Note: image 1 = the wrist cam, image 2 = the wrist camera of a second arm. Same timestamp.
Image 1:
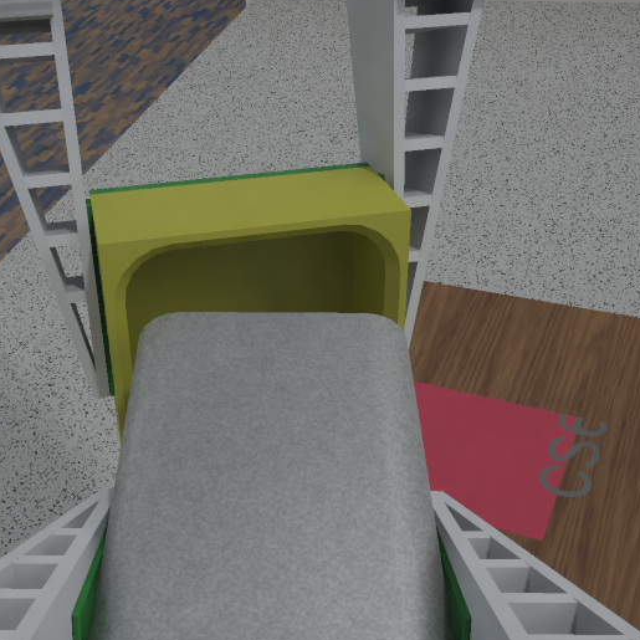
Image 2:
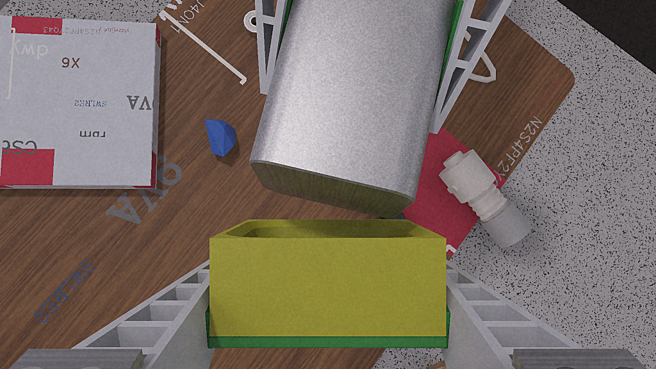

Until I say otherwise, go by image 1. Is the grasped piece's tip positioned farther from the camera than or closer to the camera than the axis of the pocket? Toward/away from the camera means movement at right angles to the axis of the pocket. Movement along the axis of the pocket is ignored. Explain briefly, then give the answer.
Image 1: tip at [272, 406], pocket at [263, 362]
Image 2: tip at [329, 193], pocket at [327, 227]
Let g be the gap along the axis, d the offset away from image 1's camera, and s the offset to the right in image 1
s ≈ -1.4 mm
In image 1 it looks 7.4 mm out along the axis: 0.56 g + 0.83 d + 0.01 s = 7.4
In image 2 it looks 9.2 mm out along the axis: 1.0 g + 0.09 d - 0.03 s = 9.2
Solving: g = 8.9 mm, d = 2.9 mm
=> farther
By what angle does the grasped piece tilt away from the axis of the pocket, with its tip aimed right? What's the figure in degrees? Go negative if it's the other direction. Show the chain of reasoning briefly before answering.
Tip at [272, 406]
30 mm back along its center line: [271, 559]
If it were straight, that would be at [320, 526]
The difference has a component of 59.1 px left
At about 7.09 px/mm, that's 59.1 / 7.09 = 8.3 mm
Its back end leans asin(8.3 / 30) = 16° that way, so its tip points right
=> 16
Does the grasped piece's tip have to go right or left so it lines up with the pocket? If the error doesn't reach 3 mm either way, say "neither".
neither
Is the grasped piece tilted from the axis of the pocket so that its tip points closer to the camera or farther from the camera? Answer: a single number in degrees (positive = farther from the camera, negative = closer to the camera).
-7
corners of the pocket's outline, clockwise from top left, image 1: [121, 261], [391, 230], [381, 446], [145, 484]
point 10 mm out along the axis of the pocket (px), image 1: [276, 393]
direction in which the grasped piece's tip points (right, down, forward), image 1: [0.01, -0.65, 0.76]
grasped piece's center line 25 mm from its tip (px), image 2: [349, 109]
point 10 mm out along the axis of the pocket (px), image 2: [327, 189]
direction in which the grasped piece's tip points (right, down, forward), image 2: [-0.23, 0.95, -0.19]
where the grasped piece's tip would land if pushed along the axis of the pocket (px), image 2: [329, 225]
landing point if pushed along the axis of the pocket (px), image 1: [261, 378]
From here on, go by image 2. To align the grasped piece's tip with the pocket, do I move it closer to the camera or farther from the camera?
closer
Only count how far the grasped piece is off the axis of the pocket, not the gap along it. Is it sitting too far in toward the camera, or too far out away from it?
Too far out away from it
